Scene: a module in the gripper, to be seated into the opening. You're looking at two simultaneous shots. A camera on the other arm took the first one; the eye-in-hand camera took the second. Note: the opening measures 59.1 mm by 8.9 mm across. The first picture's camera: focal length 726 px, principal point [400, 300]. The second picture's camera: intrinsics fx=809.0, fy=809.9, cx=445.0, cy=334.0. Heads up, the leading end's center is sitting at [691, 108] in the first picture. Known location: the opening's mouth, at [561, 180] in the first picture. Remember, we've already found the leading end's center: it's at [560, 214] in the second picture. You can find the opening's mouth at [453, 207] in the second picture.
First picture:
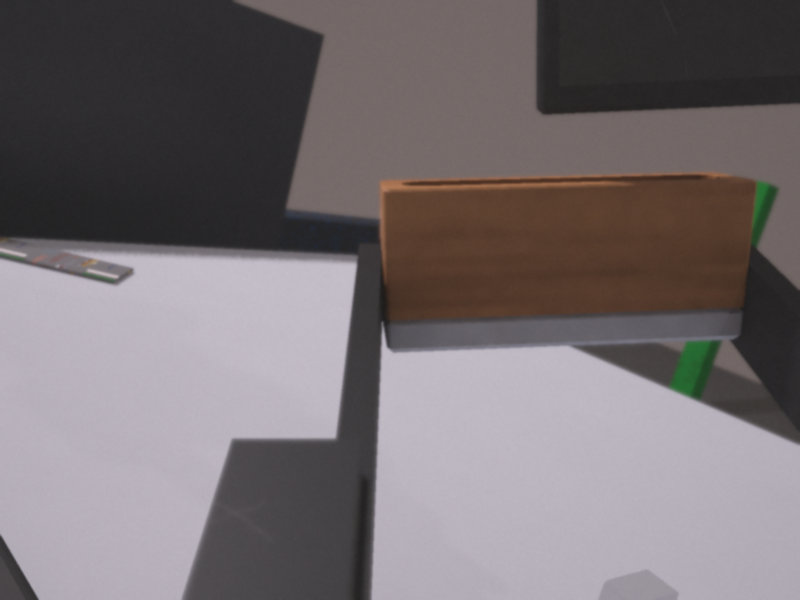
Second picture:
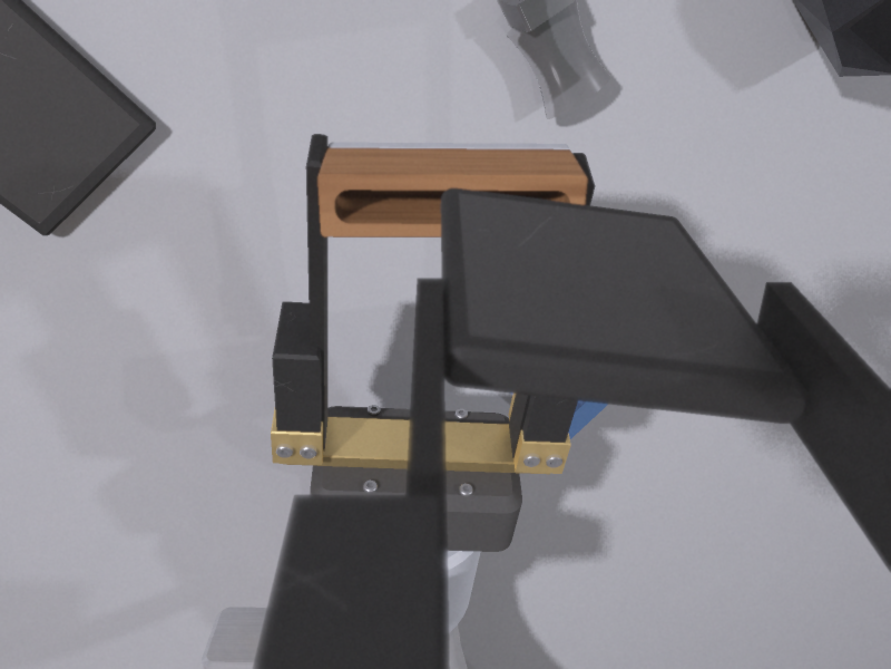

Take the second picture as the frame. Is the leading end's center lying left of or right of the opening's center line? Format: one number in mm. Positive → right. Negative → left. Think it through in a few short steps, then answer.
Leading end at [560, 214], opening at [453, 207]
Gap along the axis ≈ 12.4 mm
Pushed straight in, it lands at [552, 197]
Its miss has a component of 98.7 px right
Scale that way ≈ 4.02 px/mm
Offset = 98.7 / 4.02 = 24.6 mm
So: 24.6
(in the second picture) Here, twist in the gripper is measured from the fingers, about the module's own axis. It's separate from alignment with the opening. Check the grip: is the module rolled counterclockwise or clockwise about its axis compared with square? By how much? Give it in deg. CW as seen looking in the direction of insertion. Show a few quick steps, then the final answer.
Across its leading end, its midline runs from [447, 199] to [671, 229]
Square in the fingers, that would run from [446, 213] to [674, 216]
So it's rolled about 7° clockwise
So: clockwise, 7 deg
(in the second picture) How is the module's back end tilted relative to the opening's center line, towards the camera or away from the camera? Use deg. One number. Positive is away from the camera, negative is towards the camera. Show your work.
Leading end at [560, 214]
50 mm back along its center line: [597, 308]
If it were straight, that would be at [604, 311]
The difference has a component of 4.3 px towards the camera
At about 4.77 px/mm, that's 4.3 / 4.77 = 0.9 mm
Its back end leans asin(0.9 / 50) = 1° that way, so its leading end points away from the camera
So: -1
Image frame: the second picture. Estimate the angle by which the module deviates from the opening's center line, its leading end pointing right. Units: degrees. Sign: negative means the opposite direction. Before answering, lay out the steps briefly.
Leading end at [560, 214]
50 mm back along its center line: [597, 308]
If it were straight, that would be at [604, 311]
The difference has a component of 5.8 px left
At about 5.55 px/mm, that's 5.8 / 5.55 = 1.0 mm
Its back end leans asin(1.0 / 50) = 1° that way, so its leading end points right
So: 1
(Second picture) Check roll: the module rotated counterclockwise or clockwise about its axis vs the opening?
clockwise
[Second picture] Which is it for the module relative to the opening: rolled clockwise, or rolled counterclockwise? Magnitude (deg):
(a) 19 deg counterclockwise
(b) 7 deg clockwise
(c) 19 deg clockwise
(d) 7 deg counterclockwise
b
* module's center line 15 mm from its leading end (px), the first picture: [696, 22]
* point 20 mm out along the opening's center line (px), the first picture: [565, 66]
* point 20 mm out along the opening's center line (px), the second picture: [456, 237]
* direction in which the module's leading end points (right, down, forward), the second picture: [-0.01, -0.47, 0.88]
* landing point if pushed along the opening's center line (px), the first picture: [686, 175]
